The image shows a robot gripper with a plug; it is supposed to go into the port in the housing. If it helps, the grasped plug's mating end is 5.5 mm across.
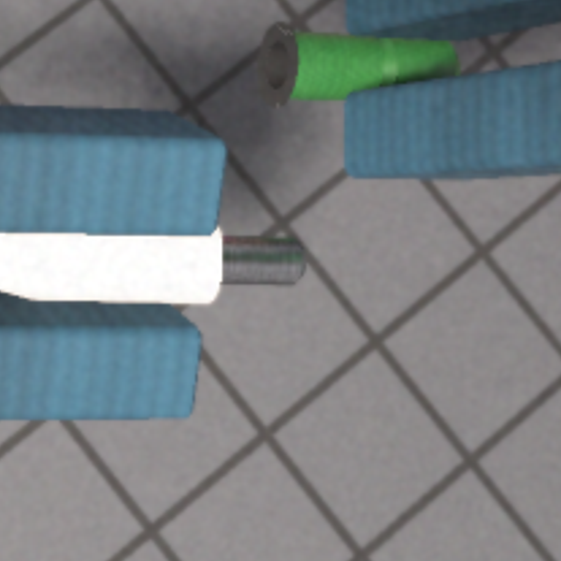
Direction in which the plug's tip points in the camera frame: [0.99, 0.03, 0.14]
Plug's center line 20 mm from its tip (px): (129, 257)

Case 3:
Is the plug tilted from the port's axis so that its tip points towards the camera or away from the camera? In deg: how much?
5° towards

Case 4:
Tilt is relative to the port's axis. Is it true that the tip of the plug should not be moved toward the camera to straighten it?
Yes
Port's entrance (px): (277, 65)
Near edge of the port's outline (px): (289, 63)
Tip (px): (299, 261)
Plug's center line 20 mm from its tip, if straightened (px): (134, 261)

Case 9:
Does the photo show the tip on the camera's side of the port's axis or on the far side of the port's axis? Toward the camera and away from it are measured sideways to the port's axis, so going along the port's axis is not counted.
Camera's side
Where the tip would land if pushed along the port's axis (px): (337, 261)
